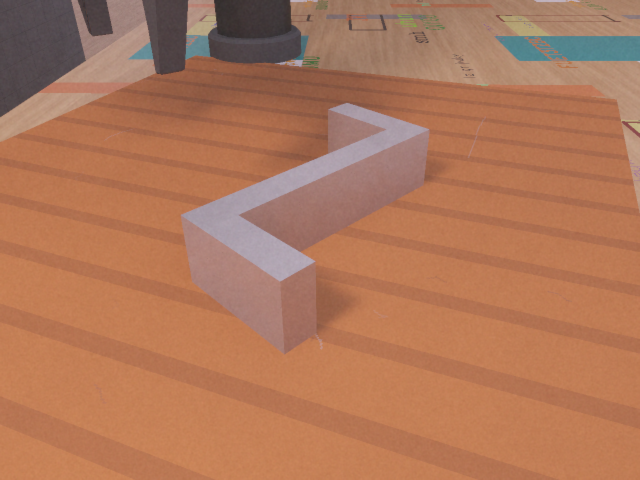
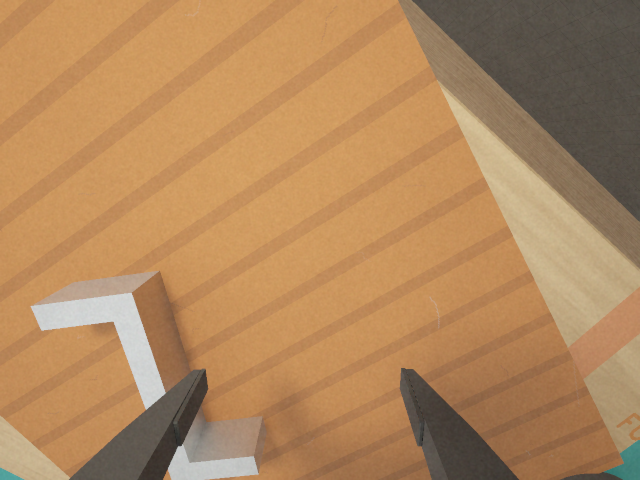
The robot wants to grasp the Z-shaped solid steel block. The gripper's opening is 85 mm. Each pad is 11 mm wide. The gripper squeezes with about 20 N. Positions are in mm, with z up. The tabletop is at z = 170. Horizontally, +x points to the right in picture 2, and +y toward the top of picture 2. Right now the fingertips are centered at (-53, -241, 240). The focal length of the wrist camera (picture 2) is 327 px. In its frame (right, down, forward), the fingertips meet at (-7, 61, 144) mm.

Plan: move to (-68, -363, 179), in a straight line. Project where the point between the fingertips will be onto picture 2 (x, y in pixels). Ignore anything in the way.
(291, 460)

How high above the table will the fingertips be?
9 mm

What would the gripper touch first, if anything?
The Z-shaped solid steel block

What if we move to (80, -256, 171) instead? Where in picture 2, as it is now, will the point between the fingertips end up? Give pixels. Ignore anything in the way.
(514, 325)

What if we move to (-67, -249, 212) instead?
(281, 354)

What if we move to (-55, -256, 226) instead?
(302, 383)
